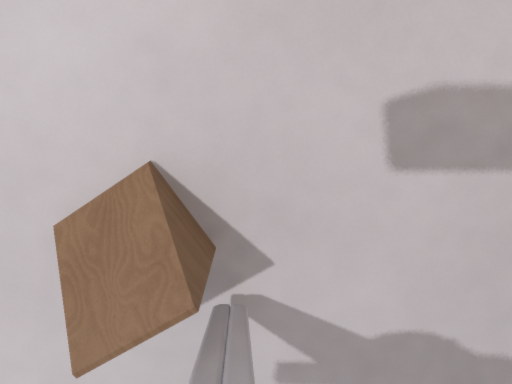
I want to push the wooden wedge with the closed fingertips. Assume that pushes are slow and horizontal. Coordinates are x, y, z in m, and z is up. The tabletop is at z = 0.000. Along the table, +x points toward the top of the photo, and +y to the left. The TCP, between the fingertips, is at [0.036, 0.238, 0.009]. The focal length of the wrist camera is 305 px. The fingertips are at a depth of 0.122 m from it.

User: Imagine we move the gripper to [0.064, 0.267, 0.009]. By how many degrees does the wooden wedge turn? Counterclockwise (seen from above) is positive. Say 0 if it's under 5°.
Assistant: 20

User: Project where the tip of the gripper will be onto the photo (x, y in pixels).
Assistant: [152, 244]

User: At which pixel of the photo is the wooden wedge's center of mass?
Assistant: [134, 264]
